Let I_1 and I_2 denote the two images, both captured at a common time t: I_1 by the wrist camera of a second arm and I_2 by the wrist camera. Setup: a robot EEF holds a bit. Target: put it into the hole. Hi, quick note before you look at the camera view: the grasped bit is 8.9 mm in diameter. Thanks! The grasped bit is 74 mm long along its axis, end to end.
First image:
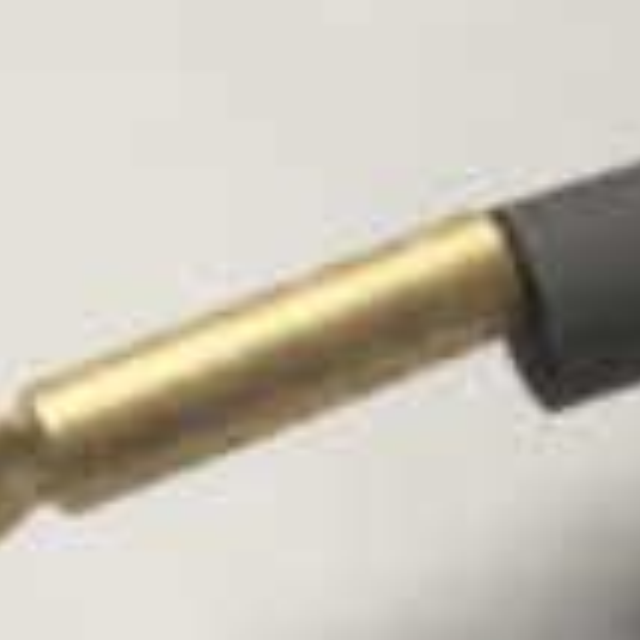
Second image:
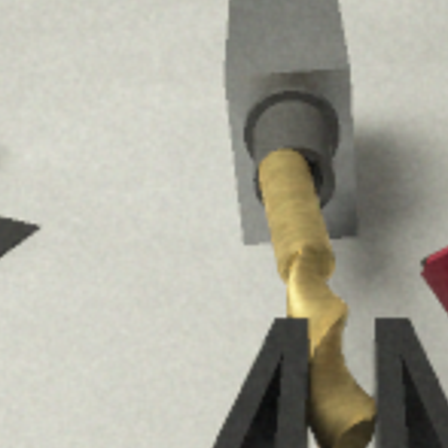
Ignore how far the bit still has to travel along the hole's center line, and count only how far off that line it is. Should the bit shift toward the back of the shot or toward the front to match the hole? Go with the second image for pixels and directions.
Toward the back
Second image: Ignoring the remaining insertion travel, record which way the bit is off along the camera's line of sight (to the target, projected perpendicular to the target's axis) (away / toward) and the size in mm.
Toward, 2.9 mm
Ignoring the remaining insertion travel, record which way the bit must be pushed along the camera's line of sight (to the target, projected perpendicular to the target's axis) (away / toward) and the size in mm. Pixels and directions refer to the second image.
Away, 2.9 mm
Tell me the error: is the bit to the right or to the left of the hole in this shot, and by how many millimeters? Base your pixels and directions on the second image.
To the left, 1.9 millimeters
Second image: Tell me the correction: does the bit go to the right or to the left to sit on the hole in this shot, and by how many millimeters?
To the right, 1.9 millimeters
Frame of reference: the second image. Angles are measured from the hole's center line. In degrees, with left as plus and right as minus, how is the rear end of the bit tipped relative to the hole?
-5°
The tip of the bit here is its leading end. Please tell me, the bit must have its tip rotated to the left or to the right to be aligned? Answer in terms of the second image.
To the right.
